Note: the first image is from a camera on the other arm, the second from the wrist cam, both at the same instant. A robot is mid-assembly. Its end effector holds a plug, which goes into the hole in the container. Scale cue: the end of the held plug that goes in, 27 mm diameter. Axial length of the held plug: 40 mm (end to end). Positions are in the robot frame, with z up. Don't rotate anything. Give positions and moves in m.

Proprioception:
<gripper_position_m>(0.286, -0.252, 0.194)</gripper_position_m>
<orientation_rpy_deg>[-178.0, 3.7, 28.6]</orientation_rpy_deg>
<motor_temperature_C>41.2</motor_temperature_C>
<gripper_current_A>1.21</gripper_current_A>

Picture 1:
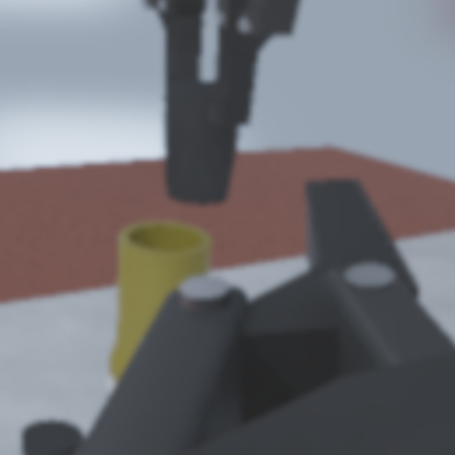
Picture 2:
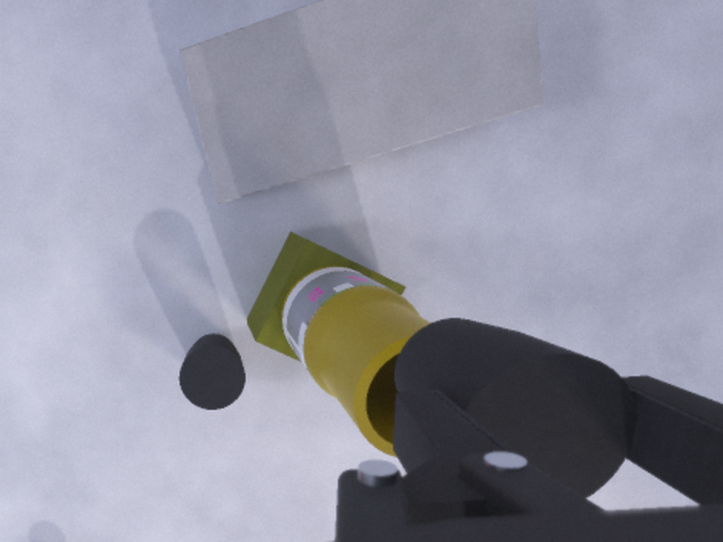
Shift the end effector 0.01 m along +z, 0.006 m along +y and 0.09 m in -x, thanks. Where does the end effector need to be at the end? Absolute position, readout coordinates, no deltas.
(0.196, -0.246, 0.204)
